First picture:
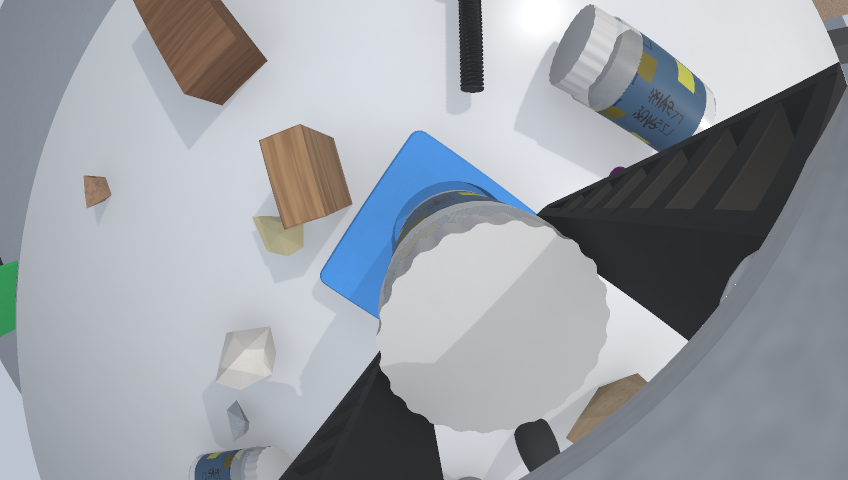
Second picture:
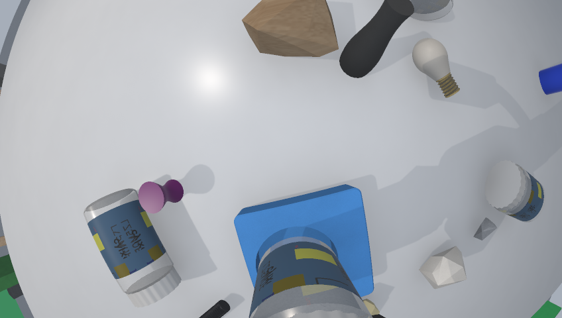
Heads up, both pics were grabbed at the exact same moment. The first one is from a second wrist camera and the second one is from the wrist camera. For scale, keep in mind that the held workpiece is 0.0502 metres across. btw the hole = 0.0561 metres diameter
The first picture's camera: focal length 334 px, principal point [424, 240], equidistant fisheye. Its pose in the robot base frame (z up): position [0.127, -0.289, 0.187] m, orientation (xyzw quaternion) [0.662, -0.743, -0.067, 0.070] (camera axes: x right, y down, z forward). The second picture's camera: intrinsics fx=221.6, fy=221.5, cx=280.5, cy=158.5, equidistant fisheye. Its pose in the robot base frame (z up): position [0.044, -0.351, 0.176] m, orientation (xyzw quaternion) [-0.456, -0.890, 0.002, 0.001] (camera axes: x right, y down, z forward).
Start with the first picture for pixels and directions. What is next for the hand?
It's lined up and straight, so push it straight in.
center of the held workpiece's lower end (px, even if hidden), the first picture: [457, 249]
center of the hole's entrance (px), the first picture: [453, 243]
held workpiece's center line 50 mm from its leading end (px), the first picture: [476, 289]
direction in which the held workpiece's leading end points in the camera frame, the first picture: [-0.01, -0.20, 0.98]
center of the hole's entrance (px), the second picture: [297, 265]
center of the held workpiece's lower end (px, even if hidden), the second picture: [298, 271]
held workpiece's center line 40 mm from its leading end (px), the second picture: [305, 310]
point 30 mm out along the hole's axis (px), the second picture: [301, 288]
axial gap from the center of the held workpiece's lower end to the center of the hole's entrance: 10.9 mm
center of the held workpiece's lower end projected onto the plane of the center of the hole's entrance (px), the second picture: [297, 264]
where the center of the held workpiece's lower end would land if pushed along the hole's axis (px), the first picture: [454, 244]
